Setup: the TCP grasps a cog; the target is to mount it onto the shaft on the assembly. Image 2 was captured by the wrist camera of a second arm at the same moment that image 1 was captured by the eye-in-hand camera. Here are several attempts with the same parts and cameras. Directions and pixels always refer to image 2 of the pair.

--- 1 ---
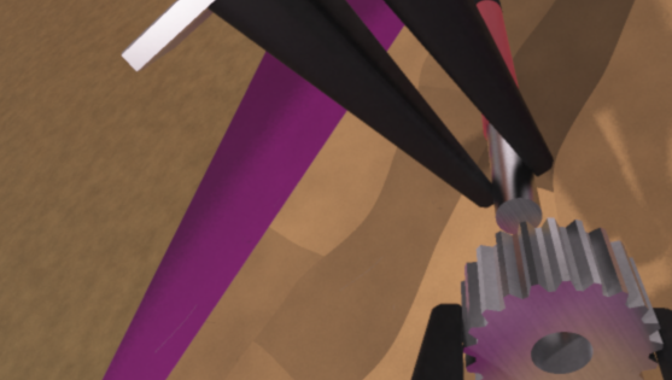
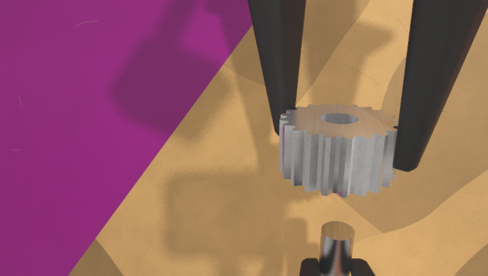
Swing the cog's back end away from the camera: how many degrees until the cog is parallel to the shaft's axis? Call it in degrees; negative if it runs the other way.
0
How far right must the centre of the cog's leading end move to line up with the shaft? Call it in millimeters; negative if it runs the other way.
3
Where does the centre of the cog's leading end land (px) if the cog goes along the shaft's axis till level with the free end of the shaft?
(330, 223)
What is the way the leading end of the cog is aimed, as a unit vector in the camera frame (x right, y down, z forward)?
[0.01, 0.92, 0.38]

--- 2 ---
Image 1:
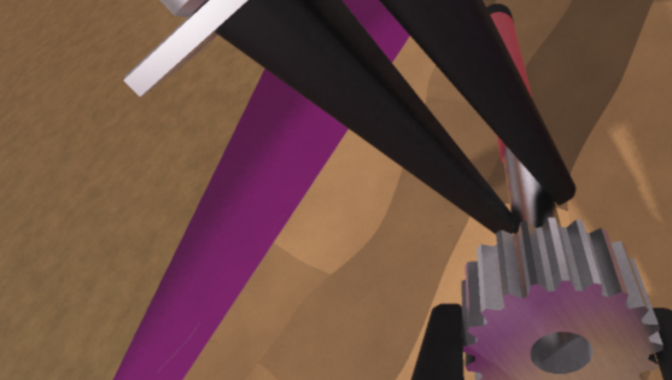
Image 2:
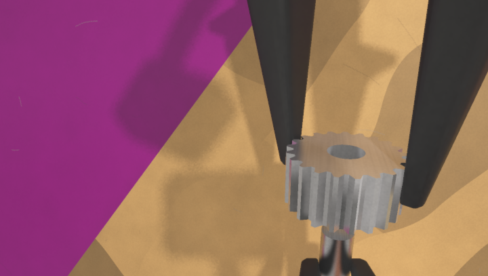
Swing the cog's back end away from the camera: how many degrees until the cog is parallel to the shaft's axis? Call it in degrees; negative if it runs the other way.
0
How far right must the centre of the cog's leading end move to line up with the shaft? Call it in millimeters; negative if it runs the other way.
0
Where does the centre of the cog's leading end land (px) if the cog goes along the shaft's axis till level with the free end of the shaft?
(338, 230)
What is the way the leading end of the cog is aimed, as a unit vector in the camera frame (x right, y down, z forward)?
[0.00, 0.92, 0.39]
